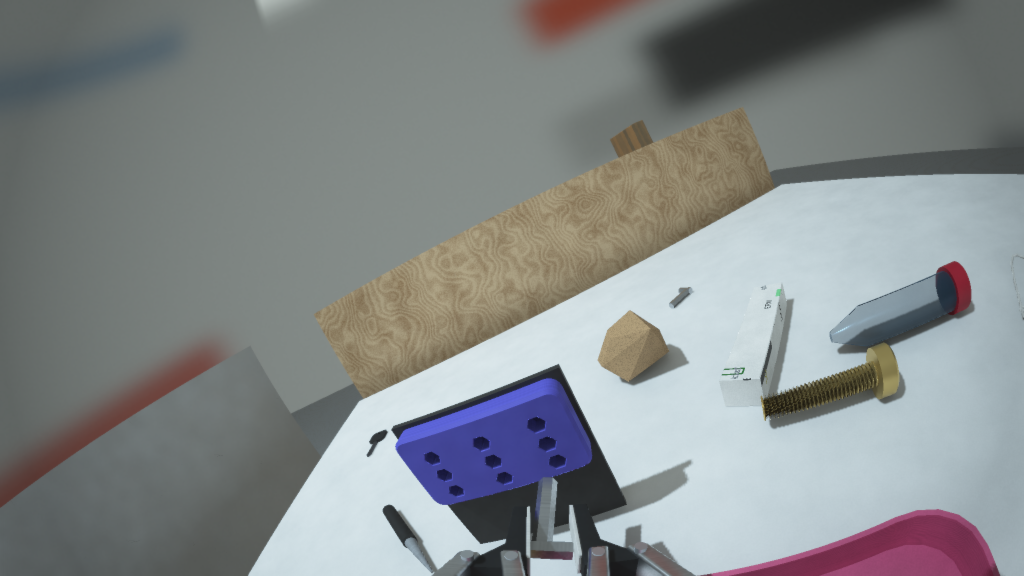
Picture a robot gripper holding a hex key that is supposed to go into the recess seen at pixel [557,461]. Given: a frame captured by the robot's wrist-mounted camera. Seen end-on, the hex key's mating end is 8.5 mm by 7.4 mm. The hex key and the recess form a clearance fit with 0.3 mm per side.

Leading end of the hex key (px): (548, 481)
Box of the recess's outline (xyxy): [549, 455, 566, 468]
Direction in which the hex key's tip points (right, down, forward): [0.14, -0.43, 0.89]
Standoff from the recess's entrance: 12.0 mm
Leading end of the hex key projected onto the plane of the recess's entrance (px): (548, 464)
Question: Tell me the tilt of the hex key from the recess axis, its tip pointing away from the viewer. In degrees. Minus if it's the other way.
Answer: -12
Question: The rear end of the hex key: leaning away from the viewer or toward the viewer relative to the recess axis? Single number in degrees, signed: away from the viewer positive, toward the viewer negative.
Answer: 12
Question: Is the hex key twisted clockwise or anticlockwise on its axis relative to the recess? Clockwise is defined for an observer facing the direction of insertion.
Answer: Clockwise
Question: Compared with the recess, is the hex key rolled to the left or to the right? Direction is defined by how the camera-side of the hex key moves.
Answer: Right
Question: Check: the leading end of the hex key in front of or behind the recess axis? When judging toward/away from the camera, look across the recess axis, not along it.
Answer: Behind
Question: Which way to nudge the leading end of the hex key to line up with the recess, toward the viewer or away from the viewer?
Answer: Toward
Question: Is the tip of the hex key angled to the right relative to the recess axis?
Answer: Yes
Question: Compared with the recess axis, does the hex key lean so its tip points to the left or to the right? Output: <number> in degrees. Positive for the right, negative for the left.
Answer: 3
